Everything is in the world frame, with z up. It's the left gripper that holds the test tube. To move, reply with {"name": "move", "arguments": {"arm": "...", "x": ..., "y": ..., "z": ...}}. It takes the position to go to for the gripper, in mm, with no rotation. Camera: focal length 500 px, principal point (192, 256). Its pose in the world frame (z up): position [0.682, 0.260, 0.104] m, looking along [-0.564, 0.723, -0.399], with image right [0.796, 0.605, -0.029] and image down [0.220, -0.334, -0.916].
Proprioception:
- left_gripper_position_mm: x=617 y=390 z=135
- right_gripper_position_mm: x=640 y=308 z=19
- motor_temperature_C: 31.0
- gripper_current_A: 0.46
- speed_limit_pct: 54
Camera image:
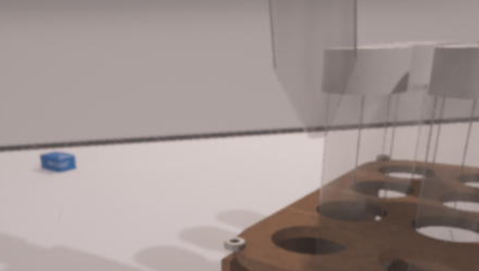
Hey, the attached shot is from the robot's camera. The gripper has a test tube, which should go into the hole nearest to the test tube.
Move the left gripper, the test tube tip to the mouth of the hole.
{"name": "move", "arguments": {"arm": "left", "x": 619, "y": 386, "z": 104}}

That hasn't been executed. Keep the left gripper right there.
{"name": "move", "arguments": {"arm": "left", "x": 617, "y": 390, "z": 135}}
